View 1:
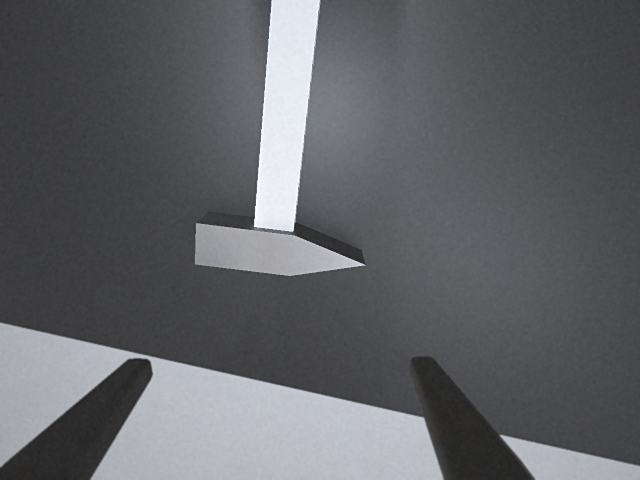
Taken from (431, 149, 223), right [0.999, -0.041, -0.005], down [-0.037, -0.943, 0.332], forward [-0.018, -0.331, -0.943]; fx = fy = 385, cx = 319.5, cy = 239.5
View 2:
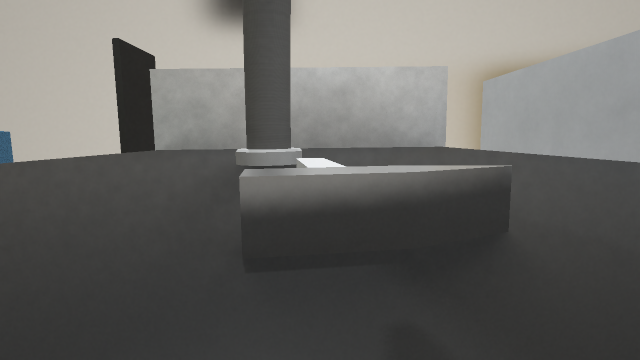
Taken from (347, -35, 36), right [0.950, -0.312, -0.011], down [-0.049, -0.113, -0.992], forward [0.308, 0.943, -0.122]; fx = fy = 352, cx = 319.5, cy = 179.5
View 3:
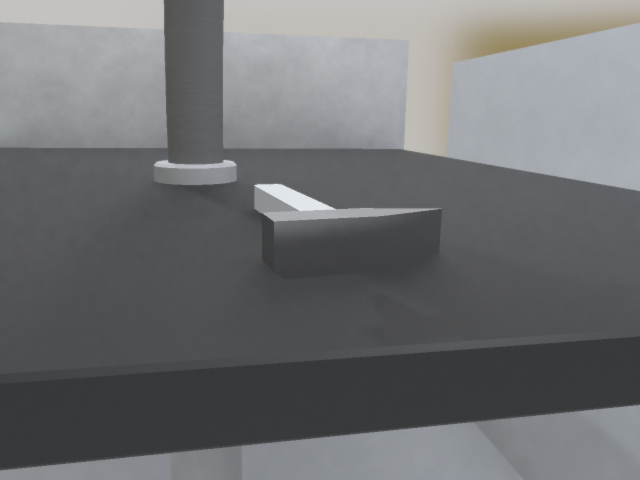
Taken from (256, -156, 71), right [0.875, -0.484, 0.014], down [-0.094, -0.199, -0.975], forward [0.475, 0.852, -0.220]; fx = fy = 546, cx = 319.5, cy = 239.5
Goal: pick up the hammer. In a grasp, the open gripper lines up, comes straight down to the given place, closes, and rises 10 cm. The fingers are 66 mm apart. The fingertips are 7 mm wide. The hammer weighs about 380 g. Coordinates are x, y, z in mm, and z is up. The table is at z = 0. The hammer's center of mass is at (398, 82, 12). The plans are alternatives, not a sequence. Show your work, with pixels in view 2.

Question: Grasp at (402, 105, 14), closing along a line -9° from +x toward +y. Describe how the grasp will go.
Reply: Open fingertips: (264, 190) and (414, 185)
Their height above the table: 14 mm
Way in: clear.
The fingers overlap it by 5 mm from their tips.
Width at the pads: 21 mm
Once gripped, the pads press on it head-on.
Weight: about 380 g
Center of mass: (352, 201), 23 mm horizontally from the middle of where it's gripped
The pads can hold that.
Answer: It's held firmly, and lifts cleanly.

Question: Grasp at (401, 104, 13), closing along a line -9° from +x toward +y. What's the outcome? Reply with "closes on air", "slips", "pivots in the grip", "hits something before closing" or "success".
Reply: Open fingertips: (260, 191) and (411, 185)
Their height above the table: 13 mm
Way in: clear.
The fingers overlap it by 5 mm from their tips.
Width at the pads: 21 mm
Once gripped, the pads press on it head-on.
Weight: about 380 g
Center of mass: (352, 201), 23 mm horizontally from the middle of where it's gripped
The pads can hold that.
Answer: success

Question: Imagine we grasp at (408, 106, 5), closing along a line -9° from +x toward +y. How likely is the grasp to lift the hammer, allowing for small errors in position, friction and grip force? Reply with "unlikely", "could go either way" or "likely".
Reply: Open fingertips: (278, 208) and (423, 202)
Their height above the table: 5 mm
Way in: clear.
The fingers overlap it by 13 mm from their tips.
Width at the pads: 22 mm
Once gripped, the pads press on it head-on.
Weight: about 380 g
Center of mass: (352, 201), 25 mm horizontally from the middle of where it's gripped
The pads can hold that.
Answer: likely

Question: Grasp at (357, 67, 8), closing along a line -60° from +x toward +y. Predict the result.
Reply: Open fingertips: (189, 216) and (333, 256)
Their height above the table: 8 mm
Way in: clear.
The fingers overlap it by 16 mm from their tips.
They meet a corner or a slope.
That's too steep for friction to hold.
Answer: It slips out as the fingers close.
